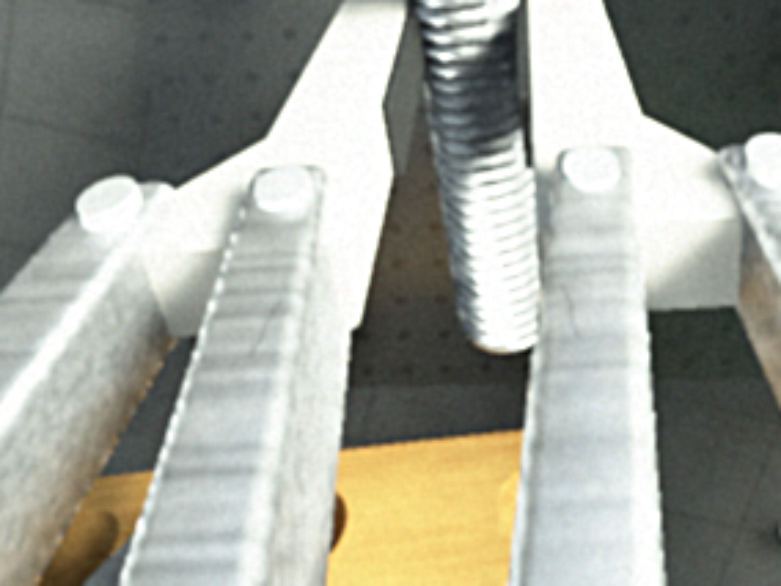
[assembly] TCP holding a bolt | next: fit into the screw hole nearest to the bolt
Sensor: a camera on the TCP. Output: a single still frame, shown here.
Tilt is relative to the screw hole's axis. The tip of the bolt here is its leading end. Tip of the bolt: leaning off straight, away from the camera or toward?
Away

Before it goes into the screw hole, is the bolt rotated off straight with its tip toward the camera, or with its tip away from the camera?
It's rotated with its tip away from the camera.

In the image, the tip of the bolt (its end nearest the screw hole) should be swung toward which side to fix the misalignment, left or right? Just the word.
right

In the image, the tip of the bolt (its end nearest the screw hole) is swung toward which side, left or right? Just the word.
left

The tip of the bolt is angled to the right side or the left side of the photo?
It is angled to the left side.
